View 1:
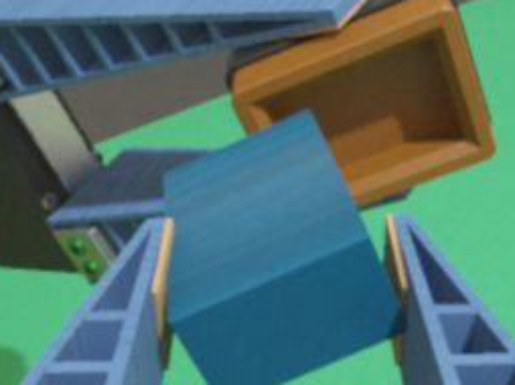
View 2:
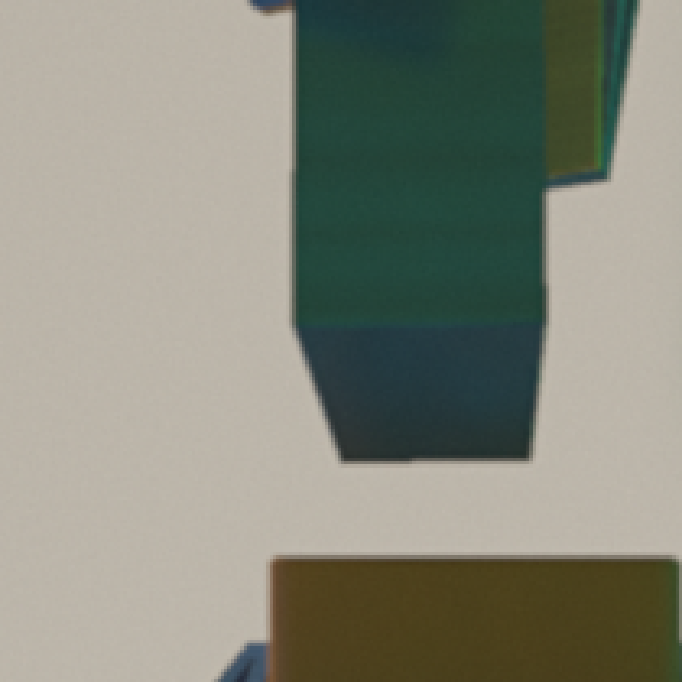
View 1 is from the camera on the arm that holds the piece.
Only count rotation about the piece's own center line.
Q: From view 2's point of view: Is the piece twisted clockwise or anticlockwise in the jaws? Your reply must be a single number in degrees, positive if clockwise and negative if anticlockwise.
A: 22
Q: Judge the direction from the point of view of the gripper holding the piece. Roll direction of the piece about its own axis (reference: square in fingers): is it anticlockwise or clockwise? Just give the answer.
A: anticlockwise
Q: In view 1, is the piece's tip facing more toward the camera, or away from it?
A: away
